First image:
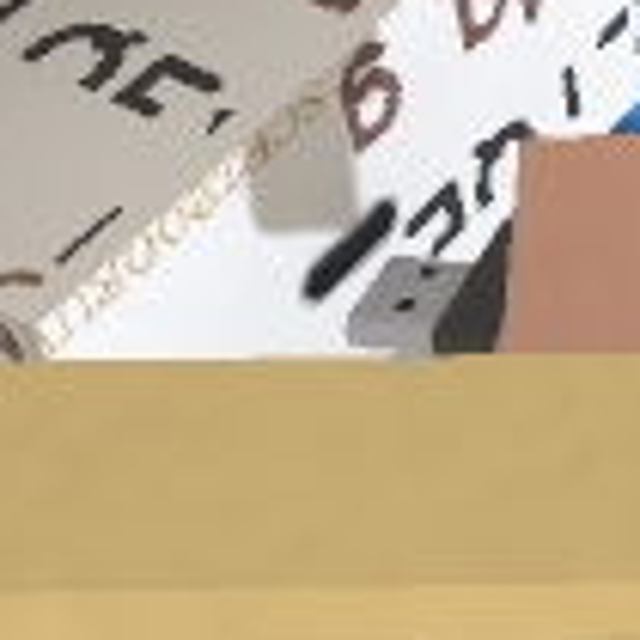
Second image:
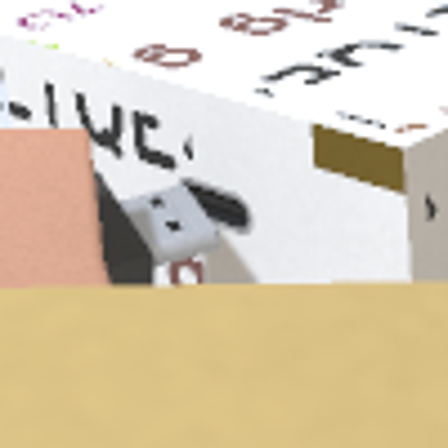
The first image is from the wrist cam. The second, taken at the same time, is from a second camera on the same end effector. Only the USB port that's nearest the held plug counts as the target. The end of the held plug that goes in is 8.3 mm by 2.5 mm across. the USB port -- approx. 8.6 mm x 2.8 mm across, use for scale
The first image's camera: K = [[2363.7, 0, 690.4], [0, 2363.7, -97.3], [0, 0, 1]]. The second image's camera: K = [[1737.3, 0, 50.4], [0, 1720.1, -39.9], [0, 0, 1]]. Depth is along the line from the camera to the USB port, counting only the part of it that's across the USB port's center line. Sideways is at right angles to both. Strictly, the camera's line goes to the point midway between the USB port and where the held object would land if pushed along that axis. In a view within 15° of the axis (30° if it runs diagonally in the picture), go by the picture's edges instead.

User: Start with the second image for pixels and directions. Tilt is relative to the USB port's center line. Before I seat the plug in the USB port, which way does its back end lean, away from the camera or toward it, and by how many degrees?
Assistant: Away from the camera, by 19 degrees.

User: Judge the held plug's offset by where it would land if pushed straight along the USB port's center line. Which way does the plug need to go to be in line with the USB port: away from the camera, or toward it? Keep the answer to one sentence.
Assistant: It needs to go away from the camera.

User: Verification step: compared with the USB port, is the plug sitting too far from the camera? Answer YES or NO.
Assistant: NO

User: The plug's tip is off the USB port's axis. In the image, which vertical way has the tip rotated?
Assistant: Down

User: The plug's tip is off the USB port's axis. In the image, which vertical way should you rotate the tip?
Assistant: Up

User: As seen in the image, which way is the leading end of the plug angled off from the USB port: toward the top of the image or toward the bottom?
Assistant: bottom
